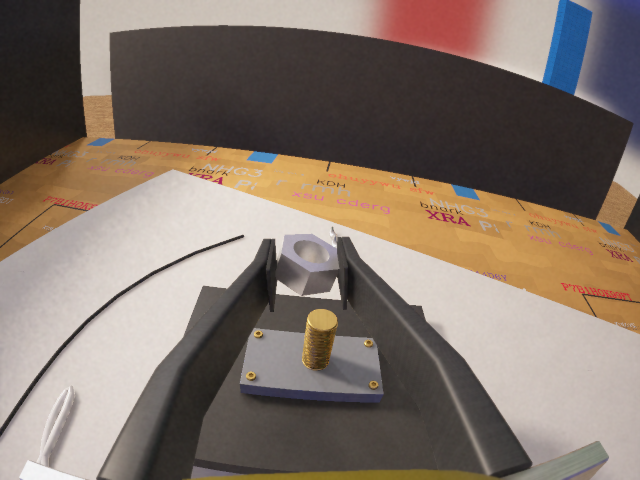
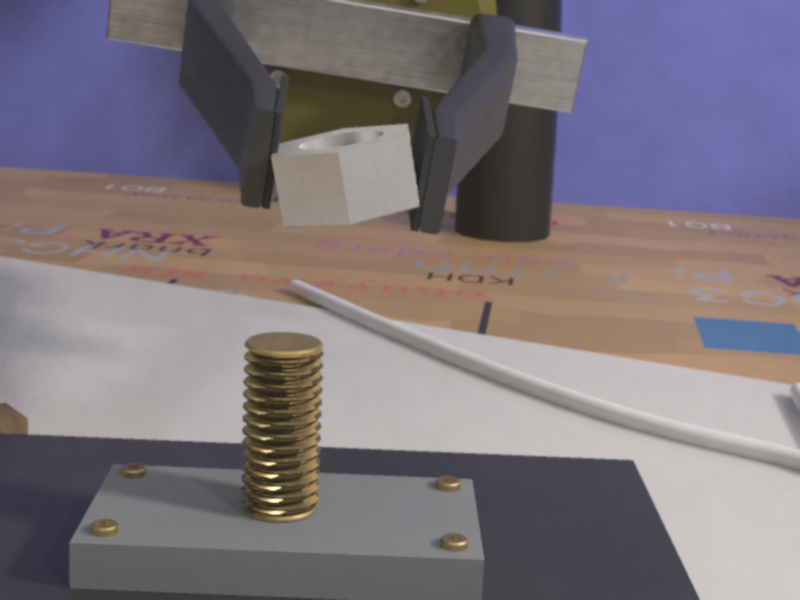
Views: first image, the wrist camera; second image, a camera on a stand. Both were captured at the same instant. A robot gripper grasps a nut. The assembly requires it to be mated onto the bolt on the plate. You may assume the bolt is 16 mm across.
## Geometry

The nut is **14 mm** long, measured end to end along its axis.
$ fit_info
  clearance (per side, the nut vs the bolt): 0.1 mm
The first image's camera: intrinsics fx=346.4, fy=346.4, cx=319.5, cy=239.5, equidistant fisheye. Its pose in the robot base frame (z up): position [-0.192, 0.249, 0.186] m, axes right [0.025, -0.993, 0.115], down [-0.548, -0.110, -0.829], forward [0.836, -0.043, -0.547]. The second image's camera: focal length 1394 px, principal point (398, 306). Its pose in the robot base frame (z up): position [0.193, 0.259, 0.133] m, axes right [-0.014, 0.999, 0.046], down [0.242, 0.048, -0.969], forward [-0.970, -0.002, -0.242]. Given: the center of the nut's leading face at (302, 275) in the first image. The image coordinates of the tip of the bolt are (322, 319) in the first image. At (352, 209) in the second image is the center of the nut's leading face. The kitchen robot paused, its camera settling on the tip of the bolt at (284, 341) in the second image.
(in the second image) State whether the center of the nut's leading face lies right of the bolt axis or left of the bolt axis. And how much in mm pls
12.4 mm right

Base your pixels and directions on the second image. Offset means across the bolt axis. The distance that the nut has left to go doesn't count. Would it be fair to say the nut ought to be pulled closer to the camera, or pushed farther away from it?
pushed

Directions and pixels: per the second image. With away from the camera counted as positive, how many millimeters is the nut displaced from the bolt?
-1.1 mm

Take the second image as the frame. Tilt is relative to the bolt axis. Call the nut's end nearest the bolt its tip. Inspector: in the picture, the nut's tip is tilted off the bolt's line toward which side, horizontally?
Right

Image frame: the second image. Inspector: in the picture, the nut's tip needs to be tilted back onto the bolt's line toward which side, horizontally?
Left

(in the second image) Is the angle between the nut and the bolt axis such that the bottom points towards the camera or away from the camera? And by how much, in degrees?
1 degree away

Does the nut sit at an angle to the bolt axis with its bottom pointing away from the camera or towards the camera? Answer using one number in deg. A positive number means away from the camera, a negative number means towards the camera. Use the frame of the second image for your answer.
1

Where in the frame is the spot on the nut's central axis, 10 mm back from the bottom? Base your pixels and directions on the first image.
(309, 257)

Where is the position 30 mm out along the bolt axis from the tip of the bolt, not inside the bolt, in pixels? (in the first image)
(330, 273)

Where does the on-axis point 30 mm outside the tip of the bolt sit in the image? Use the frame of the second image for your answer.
(288, 190)

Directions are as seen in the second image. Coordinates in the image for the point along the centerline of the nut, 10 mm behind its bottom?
(344, 158)

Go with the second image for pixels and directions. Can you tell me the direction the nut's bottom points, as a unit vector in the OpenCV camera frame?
[0.15, 0.95, 0.27]

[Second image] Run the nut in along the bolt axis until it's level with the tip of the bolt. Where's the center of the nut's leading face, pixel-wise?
(347, 345)

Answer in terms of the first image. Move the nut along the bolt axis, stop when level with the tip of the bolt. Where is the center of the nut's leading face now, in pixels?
(298, 316)

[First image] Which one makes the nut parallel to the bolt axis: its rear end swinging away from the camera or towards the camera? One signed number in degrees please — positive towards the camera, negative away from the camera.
2
